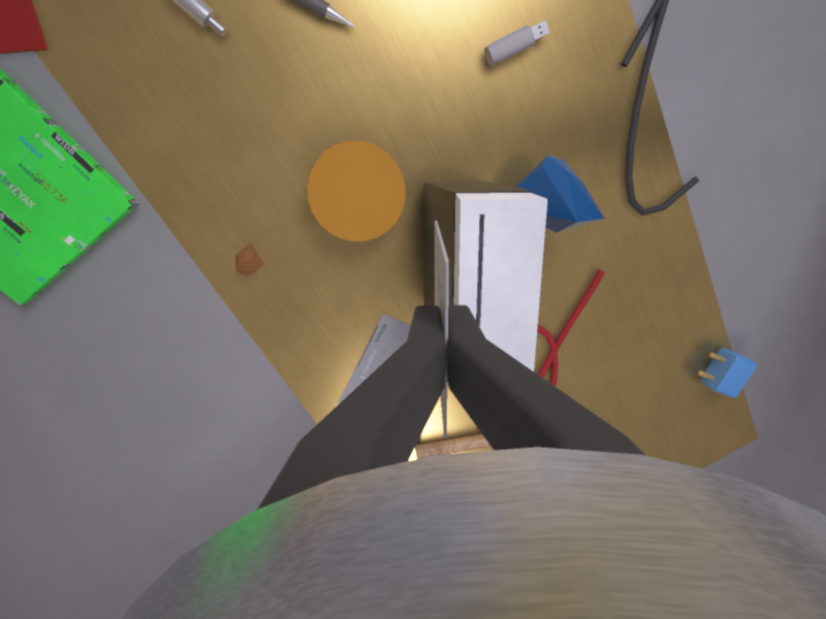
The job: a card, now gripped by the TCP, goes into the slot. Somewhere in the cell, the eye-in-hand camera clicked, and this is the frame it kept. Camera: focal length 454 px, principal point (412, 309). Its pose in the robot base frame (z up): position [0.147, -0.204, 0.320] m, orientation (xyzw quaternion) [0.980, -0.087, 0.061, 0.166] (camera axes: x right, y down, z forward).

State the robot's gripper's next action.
Move the card 21.5 mm right and 1.0 mm up in the image. Then slide it straight in.
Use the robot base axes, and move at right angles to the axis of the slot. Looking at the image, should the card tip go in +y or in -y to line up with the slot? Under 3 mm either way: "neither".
neither
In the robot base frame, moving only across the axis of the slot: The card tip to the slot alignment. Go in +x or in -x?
+x
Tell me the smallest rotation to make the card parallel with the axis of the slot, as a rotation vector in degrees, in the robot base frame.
[0, -1, 0]
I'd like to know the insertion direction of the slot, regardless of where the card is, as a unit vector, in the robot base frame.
[0.17, -0.02, -0.98]
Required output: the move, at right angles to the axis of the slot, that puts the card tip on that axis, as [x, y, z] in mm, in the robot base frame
[21.1, -2.2, 3.8]
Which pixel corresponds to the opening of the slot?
(480, 272)
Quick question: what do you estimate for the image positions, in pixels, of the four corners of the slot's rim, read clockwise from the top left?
(479, 214), (484, 214), (480, 326), (475, 326)
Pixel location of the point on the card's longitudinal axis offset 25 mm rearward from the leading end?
(437, 295)
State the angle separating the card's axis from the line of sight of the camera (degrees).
15
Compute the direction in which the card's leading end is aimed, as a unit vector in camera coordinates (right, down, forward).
[0.01, -0.31, 0.95]
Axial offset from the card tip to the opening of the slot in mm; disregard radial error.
10.5 mm
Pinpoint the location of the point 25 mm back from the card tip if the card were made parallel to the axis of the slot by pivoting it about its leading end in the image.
(436, 295)
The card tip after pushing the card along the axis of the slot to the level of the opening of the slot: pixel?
(435, 274)
